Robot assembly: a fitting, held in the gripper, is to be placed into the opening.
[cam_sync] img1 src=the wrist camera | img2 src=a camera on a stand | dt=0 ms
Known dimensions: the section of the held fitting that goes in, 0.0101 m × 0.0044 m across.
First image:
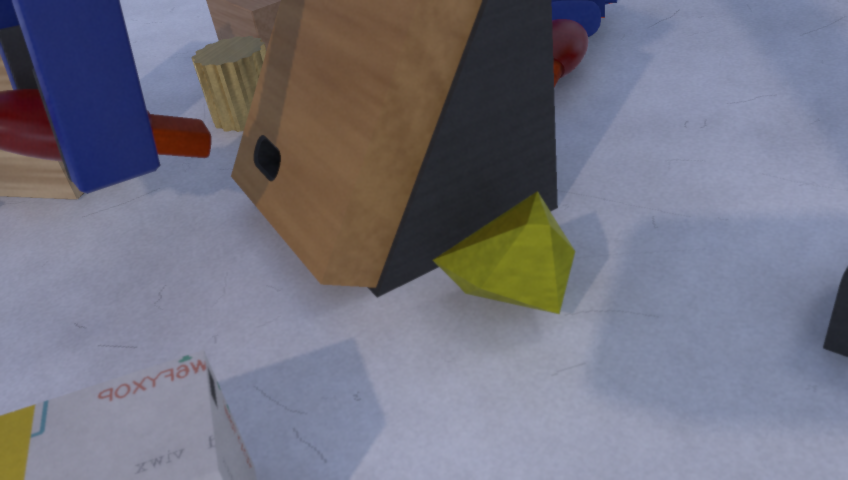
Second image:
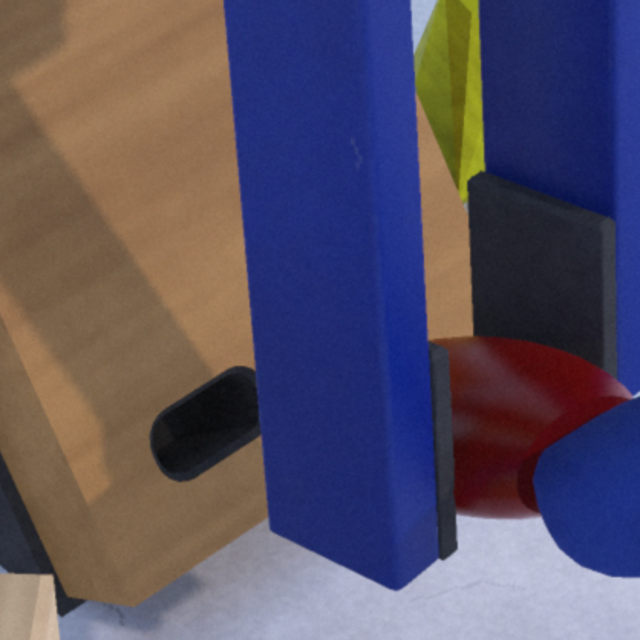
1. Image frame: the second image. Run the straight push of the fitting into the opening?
Not yet. Swing the fitting's back end 9° toward the top of the picture, pivoting on its tip. Move the fitting 4.0 mm toward the bottom of the picture and 1.6 mm nearer to the camera. Then slide it straight in.

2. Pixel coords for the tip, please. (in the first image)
(204, 138)

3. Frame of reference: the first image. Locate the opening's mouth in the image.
(266, 157)

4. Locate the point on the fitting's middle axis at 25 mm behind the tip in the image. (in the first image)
(35, 123)

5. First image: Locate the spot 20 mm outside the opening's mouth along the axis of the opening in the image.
(156, 139)

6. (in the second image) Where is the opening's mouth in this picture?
(211, 423)

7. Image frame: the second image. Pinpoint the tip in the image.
(327, 377)

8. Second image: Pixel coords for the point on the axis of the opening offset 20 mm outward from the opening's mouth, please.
(358, 431)

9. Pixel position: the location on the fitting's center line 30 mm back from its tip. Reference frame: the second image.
(569, 451)

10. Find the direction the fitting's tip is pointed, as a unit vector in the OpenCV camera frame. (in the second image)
[-0.47, -0.11, 0.88]

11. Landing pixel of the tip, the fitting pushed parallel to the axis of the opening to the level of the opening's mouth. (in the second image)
(230, 374)

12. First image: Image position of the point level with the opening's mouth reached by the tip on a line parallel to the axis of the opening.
(277, 151)
